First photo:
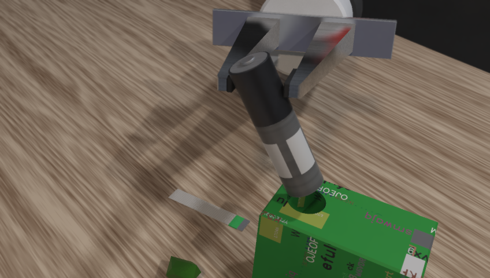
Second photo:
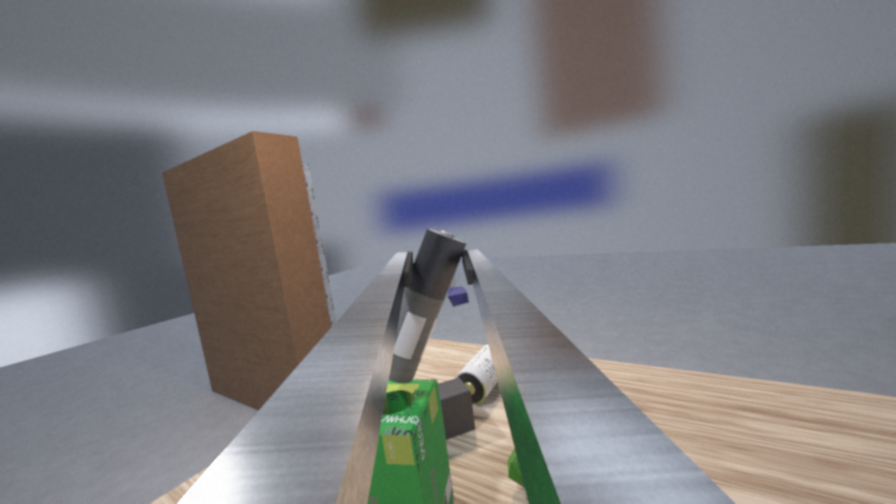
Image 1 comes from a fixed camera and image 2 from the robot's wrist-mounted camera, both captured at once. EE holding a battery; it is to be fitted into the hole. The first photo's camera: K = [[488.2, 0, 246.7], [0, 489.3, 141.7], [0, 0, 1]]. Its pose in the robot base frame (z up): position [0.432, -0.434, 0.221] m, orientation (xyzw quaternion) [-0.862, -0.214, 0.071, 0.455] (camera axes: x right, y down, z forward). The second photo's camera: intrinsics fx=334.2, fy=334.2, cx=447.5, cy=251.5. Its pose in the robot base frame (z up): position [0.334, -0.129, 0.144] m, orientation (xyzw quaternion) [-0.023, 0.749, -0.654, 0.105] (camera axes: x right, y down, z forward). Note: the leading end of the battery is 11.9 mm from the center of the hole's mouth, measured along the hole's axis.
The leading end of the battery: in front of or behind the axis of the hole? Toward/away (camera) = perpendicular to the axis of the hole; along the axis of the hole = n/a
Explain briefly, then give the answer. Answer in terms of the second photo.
The second photo: tip at (394, 372), hole at (392, 401)
The first photo: tip at (304, 184), hole at (306, 200)
Let g be the gap along the axis, d the offset away from the second photo's camera, and s the offset to the right in the second photo
s ≈ 2.6 mm
In the second photo it looks 11.7 mm out along the axis: 0.87 g + 0.49 d = 11.7
In the first photo it looks 6.9 mm out along the axis: 0.76 g - 0.64 d - 0.12 s = 6.9
Solving: g = 11.9 mm, d = 2.8 mm
Final answer: behind

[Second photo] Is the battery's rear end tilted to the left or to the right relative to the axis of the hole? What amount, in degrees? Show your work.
Tip at (394, 372)
50 mm back along its center line: (434, 268)
If it were straight, that would be at (376, 261)
The difference has a component of 55.4 px to the right
At about 2.34 px/mm, that's 55.4 / 2.34 = 23.7 mm
Its rear end leans asin(23.7 / 50) = 28° that way, so its tip points to the left
Final answer: right, 28°

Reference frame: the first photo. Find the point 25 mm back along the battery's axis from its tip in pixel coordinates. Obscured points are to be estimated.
(285, 141)

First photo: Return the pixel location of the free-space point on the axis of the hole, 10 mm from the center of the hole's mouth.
(309, 184)

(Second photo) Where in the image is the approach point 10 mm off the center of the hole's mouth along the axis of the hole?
(389, 380)

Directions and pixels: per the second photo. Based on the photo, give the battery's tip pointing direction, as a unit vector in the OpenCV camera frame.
[-0.36, 0.93, 0.08]

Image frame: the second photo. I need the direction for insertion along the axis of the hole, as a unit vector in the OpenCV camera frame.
[0.13, 0.98, 0.12]

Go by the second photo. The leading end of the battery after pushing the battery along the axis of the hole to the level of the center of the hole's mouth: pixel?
(398, 397)

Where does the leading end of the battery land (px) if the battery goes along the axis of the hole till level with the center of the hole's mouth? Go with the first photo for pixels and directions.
(301, 203)

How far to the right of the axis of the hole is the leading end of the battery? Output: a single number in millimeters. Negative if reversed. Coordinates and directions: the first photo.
-2.1
